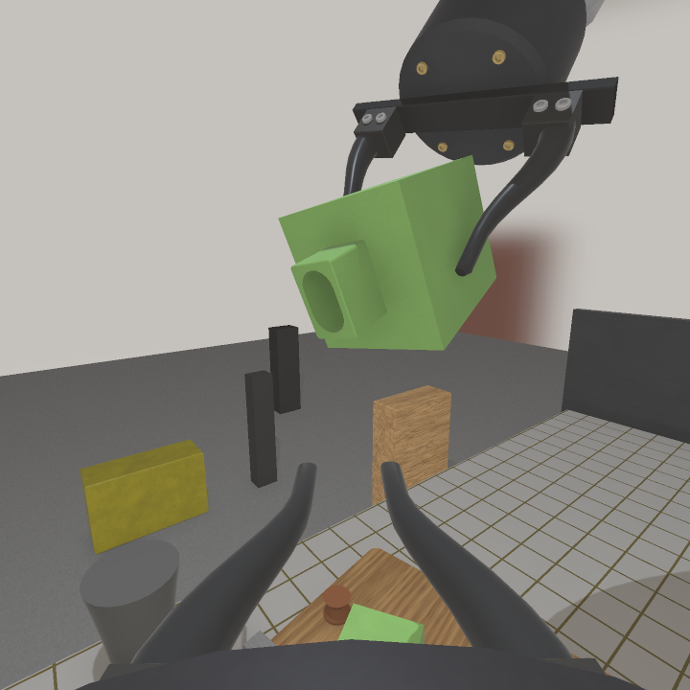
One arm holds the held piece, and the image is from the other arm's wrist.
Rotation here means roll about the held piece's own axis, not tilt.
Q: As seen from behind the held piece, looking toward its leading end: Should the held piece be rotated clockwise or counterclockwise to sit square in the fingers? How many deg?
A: Counterclockwise, 15 degrees
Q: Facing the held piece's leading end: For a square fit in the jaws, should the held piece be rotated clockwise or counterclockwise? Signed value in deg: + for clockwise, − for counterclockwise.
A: 15
